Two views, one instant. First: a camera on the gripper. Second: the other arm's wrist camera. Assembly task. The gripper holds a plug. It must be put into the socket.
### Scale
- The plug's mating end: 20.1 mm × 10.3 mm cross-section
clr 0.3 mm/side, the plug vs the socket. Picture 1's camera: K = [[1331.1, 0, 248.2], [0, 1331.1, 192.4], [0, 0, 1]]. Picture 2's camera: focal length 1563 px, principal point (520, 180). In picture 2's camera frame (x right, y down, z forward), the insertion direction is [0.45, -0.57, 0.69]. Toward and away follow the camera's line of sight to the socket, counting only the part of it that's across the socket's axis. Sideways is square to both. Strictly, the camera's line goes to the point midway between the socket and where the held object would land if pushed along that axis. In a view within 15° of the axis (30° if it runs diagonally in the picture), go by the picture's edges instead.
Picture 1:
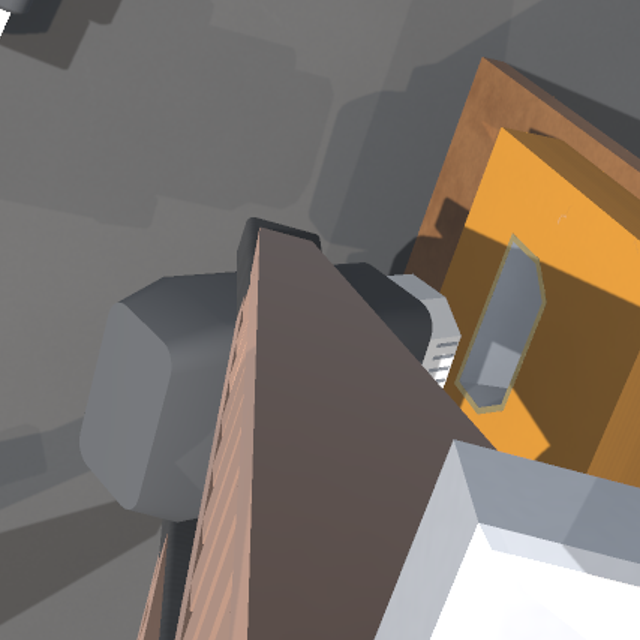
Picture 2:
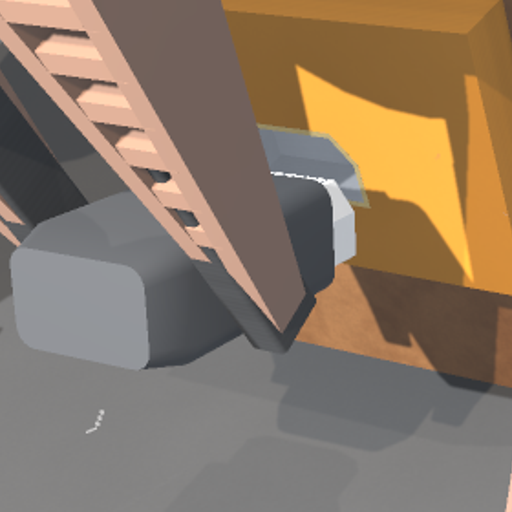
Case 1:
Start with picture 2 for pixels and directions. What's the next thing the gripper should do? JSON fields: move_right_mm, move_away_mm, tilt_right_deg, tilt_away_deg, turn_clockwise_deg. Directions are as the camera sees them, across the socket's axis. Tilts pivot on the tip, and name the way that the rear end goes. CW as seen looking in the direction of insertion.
{"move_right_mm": -4.3, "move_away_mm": 4.4, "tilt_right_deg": 14, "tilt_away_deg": 16, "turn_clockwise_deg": 0}
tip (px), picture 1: (417, 364)
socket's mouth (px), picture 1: (503, 332)
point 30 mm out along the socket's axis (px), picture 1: (284, 298)
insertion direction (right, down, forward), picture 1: [0.93, 0.17, 0.34]
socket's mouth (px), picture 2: (297, 163)
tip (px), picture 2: (294, 209)
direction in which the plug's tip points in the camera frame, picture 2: [0.45, -0.24, 0.86]
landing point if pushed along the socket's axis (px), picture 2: (332, 170)
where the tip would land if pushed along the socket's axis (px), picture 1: (485, 373)
